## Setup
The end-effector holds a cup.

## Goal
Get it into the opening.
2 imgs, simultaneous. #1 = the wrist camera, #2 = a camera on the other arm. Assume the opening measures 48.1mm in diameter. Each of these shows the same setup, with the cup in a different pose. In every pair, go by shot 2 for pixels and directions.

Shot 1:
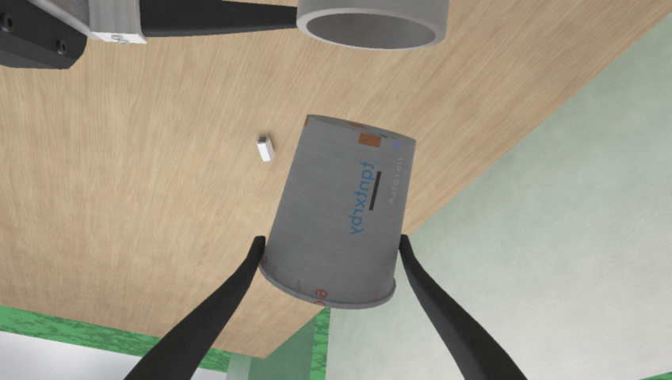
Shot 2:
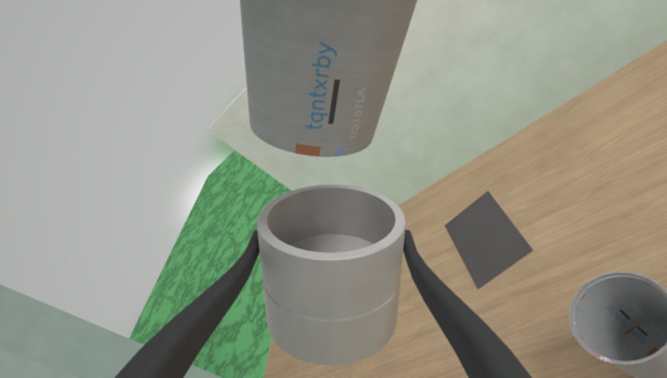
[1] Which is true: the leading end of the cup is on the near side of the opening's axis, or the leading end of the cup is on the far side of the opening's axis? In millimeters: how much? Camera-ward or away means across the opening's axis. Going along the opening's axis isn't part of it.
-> near side, 1.2 mm

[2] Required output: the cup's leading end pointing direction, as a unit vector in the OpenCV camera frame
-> [-0.15, 0.84, 0.53]

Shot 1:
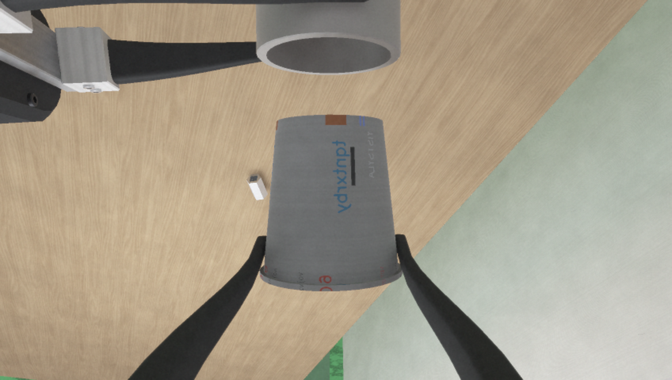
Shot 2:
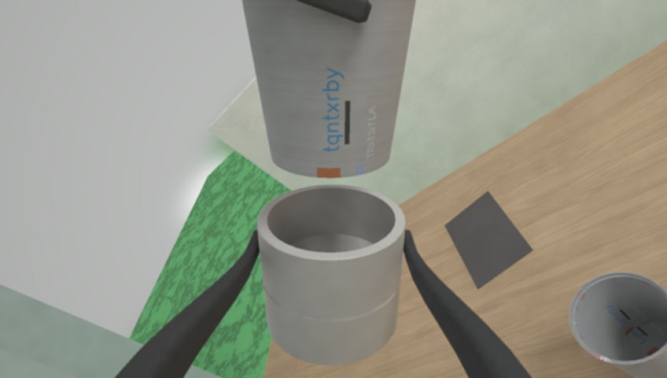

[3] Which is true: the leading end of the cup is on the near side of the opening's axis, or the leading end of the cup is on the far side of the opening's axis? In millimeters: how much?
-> 0.0 mm

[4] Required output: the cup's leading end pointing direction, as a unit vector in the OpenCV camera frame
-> [0.00, 0.90, 0.44]

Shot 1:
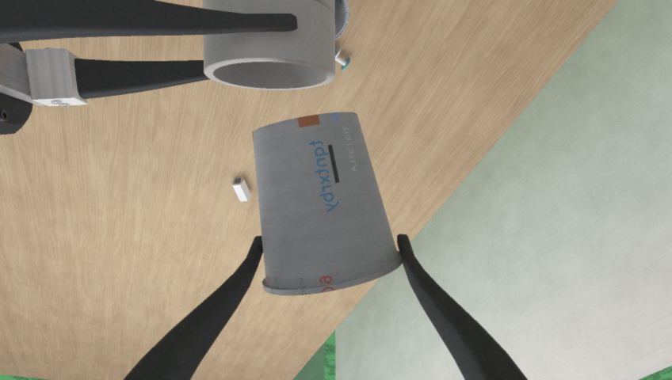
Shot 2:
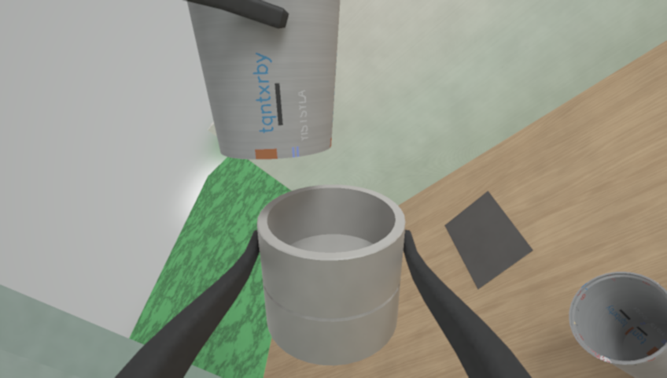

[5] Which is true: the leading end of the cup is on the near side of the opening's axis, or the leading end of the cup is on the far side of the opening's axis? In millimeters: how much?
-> far side, 13.7 mm

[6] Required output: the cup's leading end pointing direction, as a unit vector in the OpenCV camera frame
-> [0.03, 0.96, 0.27]

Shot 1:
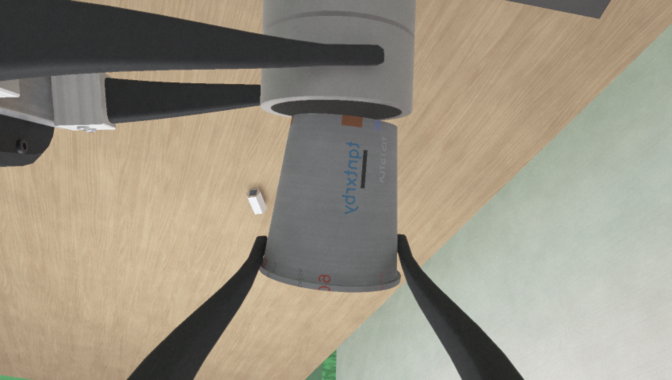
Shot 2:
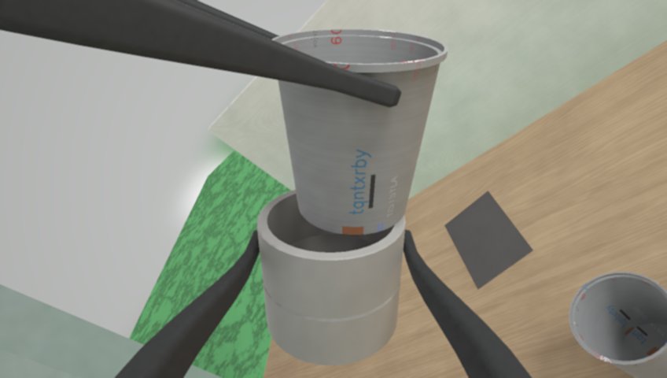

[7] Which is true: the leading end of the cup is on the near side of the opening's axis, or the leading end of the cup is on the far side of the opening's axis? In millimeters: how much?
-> far side, 4.9 mm

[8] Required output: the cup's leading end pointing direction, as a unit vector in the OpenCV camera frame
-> [-0.02, 0.87, 0.50]

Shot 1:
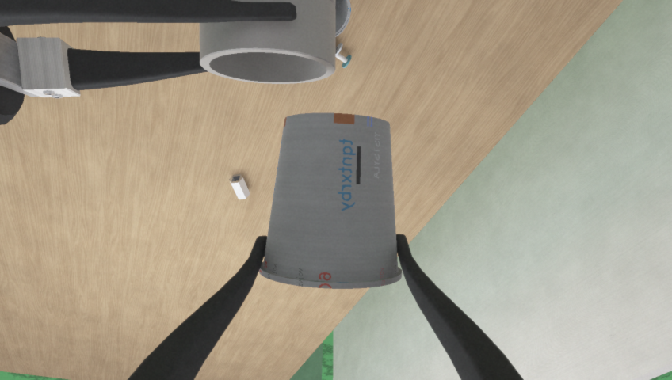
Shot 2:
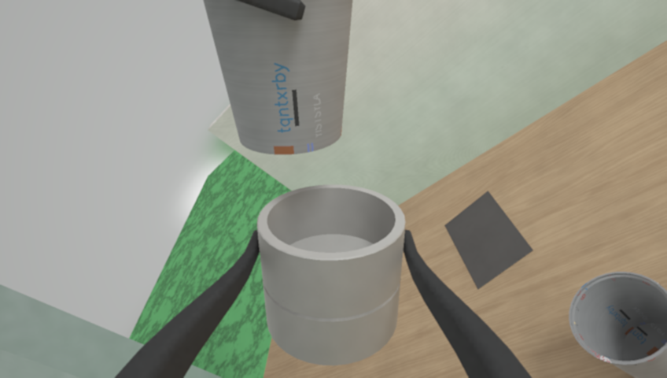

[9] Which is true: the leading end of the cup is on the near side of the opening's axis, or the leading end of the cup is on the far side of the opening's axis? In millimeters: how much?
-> far side, 26.8 mm

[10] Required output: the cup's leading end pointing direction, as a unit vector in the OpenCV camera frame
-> [0.02, 0.88, 0.48]

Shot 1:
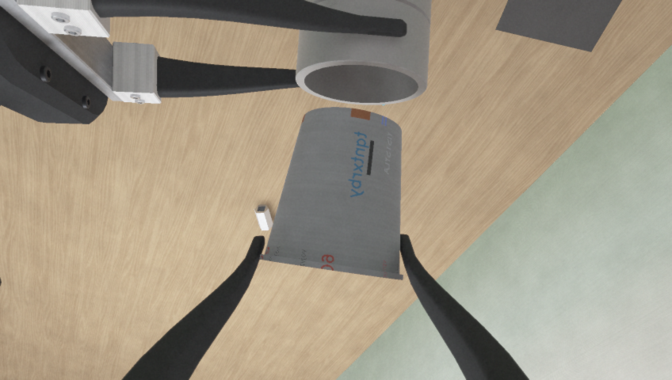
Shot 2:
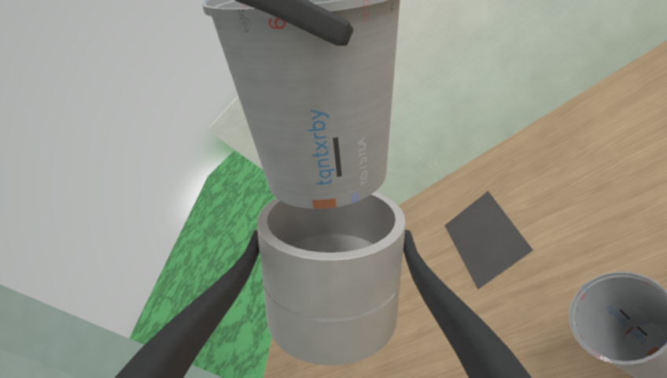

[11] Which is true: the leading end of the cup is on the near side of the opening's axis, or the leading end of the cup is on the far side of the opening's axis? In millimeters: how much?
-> near side, 2.9 mm

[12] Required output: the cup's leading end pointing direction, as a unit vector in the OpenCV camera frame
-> [0.09, 0.85, 0.52]
